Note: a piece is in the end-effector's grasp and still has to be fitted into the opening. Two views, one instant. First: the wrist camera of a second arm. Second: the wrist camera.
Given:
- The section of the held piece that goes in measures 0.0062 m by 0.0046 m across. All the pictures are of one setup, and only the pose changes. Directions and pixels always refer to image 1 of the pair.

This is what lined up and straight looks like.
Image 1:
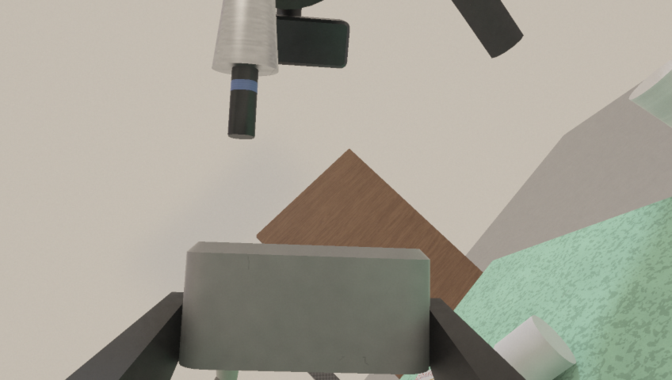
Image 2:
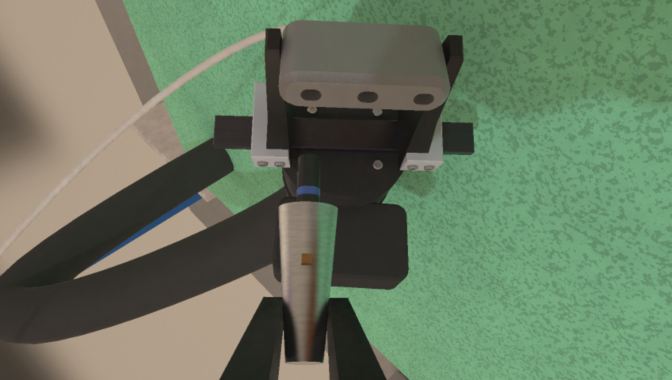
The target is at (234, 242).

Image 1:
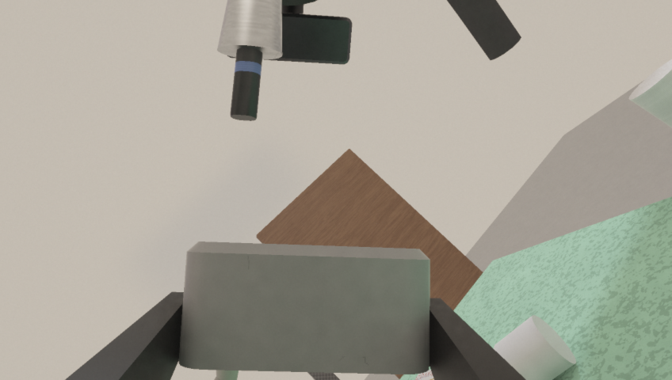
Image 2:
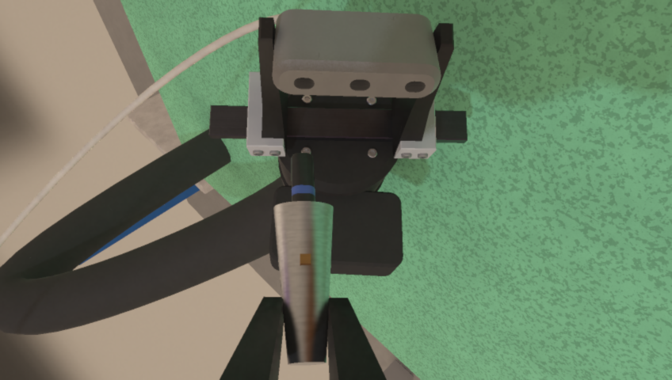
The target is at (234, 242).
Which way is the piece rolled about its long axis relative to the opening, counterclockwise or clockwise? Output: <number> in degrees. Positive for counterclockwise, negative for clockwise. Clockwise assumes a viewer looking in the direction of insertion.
-2

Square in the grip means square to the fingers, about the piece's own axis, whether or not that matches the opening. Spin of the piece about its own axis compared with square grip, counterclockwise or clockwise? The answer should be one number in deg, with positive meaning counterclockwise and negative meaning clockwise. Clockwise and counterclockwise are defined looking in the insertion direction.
-2

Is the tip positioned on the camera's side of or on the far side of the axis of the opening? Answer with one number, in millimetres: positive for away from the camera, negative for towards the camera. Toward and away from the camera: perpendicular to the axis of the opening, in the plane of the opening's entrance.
1.2

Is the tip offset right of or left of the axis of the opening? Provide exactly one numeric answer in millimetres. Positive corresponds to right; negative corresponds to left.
0.2
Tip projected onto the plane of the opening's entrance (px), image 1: (236, 242)

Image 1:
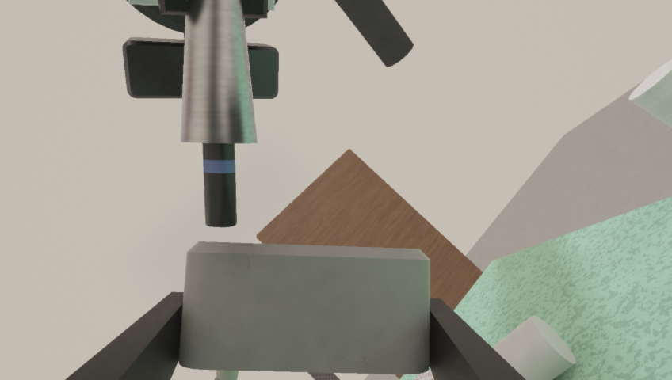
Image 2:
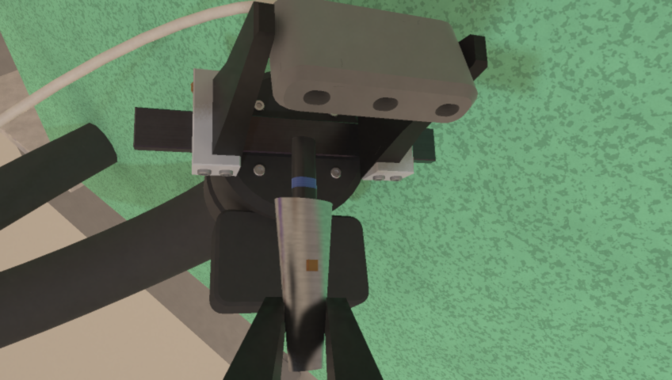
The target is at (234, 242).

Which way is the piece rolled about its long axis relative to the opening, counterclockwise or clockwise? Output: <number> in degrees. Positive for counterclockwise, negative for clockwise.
-15

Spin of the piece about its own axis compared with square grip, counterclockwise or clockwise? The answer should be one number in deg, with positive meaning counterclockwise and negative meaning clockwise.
-29

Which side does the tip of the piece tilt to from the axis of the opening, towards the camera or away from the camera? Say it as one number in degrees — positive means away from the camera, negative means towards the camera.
15

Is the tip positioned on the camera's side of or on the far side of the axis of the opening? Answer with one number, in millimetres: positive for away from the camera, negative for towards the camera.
-11.6

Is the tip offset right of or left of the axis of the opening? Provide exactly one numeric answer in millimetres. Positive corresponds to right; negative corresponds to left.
-3.0
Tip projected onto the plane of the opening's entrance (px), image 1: (220, 241)

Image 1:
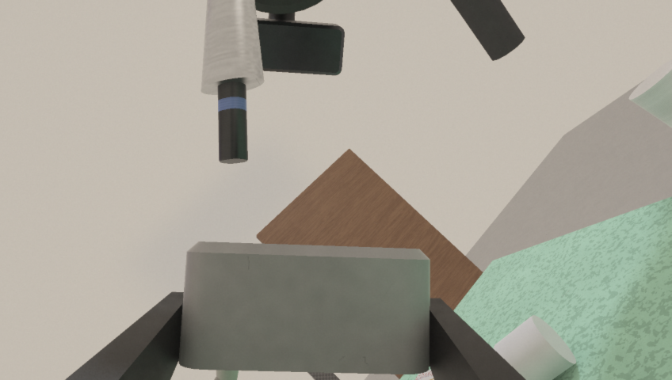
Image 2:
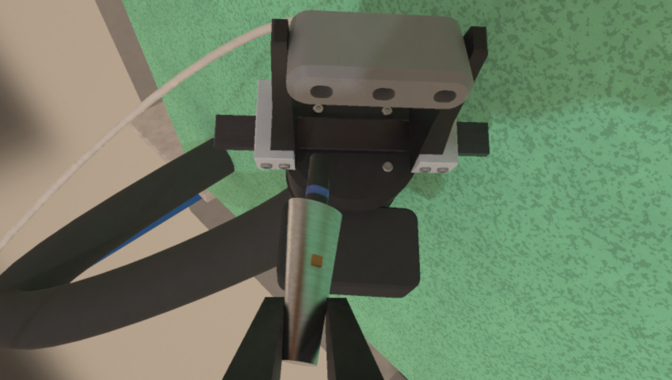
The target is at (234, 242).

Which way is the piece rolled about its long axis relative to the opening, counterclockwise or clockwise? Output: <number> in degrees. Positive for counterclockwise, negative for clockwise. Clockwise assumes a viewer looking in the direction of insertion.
-28

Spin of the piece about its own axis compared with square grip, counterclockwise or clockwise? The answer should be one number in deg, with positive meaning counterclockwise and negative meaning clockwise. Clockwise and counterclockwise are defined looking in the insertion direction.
-28

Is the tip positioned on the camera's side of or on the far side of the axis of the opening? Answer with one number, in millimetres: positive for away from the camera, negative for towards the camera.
-8.8

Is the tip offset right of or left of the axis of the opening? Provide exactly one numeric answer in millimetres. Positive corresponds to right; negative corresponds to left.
-1.3
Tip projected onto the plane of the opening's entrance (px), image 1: (228, 242)

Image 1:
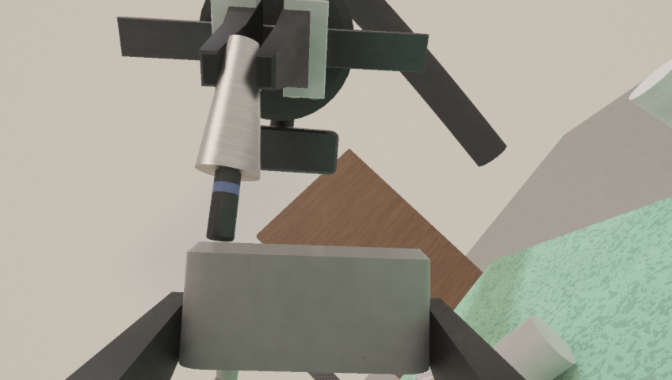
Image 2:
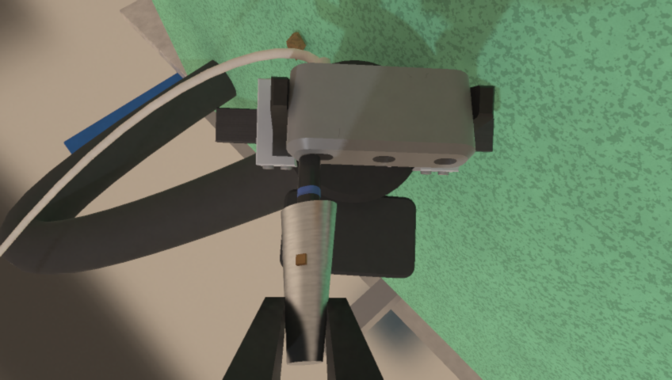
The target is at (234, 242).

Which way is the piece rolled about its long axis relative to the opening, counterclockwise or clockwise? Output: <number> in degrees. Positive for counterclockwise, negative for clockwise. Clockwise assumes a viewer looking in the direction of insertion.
24

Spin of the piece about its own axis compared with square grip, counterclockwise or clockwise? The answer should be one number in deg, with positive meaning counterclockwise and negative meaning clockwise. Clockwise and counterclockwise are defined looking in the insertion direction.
24

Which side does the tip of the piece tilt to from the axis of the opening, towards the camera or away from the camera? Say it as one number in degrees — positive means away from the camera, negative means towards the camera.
-13

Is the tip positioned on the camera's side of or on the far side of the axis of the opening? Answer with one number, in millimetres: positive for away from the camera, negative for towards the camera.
0.9

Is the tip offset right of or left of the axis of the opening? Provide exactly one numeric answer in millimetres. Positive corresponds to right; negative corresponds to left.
-3.3
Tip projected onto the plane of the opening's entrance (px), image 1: (219, 242)

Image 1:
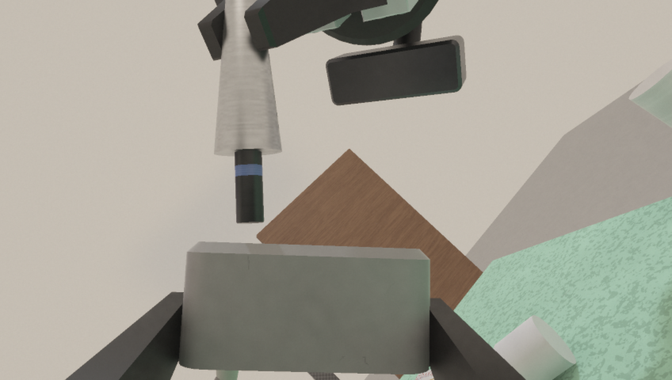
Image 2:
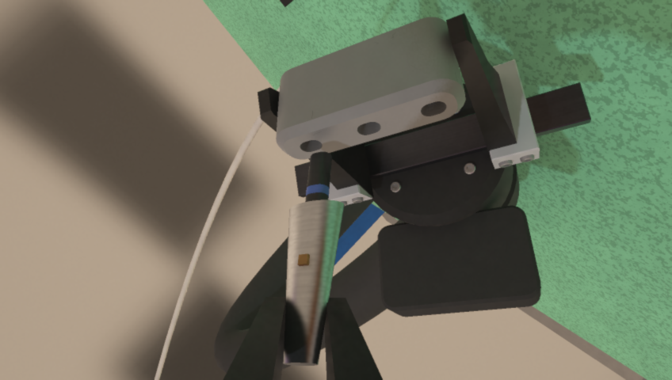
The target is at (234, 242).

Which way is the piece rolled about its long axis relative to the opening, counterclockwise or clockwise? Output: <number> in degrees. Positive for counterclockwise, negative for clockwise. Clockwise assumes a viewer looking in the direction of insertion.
0

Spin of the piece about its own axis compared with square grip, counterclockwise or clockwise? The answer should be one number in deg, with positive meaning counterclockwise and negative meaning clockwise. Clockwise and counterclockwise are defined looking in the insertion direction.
28

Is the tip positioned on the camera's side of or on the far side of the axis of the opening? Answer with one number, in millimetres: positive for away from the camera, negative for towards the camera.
-0.7

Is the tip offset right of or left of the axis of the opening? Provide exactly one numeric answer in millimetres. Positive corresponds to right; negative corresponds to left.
3.1
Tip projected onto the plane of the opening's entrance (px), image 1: (249, 243)
